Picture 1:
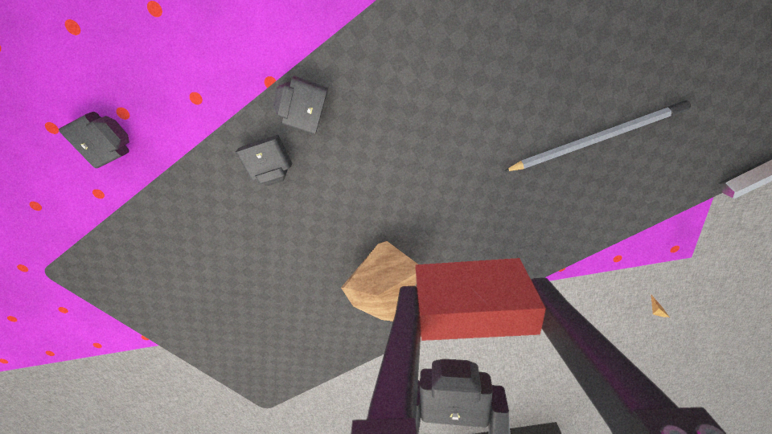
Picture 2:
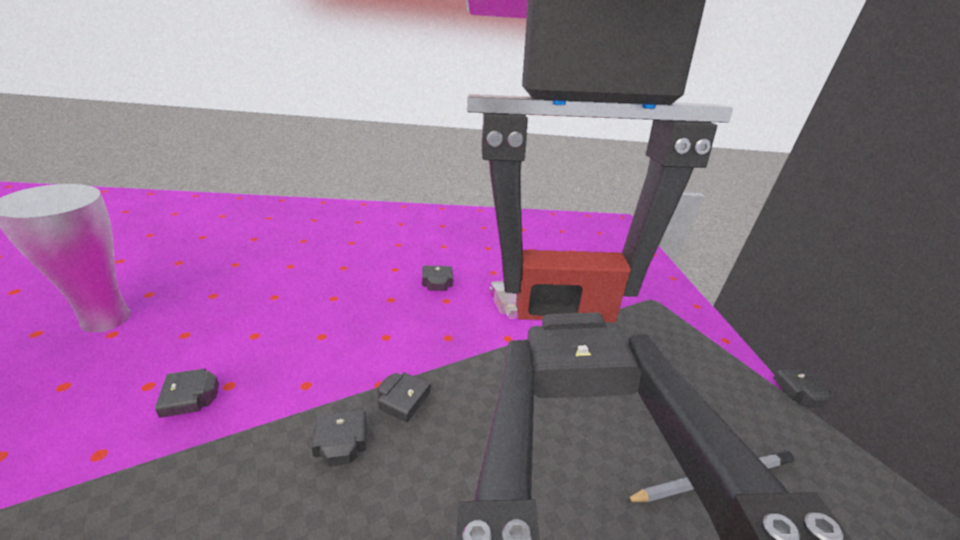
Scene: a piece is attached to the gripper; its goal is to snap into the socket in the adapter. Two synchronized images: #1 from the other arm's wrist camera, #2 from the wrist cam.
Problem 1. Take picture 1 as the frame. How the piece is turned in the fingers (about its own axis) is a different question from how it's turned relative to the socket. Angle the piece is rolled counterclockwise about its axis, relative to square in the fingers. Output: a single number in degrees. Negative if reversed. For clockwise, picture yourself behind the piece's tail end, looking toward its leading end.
0
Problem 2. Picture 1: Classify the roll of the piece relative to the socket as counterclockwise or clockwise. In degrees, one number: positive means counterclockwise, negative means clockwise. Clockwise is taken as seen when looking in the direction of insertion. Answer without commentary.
6
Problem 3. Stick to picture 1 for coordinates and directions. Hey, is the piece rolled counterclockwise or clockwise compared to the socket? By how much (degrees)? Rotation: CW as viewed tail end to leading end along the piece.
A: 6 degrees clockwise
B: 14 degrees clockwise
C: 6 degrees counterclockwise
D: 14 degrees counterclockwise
C
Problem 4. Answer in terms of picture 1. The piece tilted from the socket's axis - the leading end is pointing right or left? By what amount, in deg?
1 degree right
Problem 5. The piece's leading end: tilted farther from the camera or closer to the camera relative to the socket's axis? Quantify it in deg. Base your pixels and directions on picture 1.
5 degrees farther
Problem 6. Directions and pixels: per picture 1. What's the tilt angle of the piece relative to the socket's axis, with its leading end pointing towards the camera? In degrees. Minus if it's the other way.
-5
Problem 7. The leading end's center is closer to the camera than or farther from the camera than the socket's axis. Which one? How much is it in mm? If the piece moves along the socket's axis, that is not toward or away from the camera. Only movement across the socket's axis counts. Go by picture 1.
10.3 mm closer
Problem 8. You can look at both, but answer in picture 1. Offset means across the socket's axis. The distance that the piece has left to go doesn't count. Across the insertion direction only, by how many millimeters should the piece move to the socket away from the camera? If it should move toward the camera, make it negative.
+10.3 mm
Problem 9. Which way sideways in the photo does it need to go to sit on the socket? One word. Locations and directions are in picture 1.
left
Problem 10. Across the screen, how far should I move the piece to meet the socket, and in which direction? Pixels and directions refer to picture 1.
1.4 mm to the left
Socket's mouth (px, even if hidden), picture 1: (453, 307)
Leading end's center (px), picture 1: (455, 368)
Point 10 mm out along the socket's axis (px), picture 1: (453, 322)
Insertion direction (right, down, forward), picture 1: [-0.09, -0.85, -0.52]
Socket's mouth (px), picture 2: (554, 300)
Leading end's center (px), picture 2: (569, 324)
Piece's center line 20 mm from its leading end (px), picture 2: (578, 356)
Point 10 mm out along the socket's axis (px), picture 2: (558, 313)
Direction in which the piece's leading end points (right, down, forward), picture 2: [0.02, -0.46, 0.89]
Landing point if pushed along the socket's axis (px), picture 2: (557, 282)
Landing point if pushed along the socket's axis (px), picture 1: (456, 325)
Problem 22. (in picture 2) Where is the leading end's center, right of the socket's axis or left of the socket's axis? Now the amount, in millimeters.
3.3 mm right
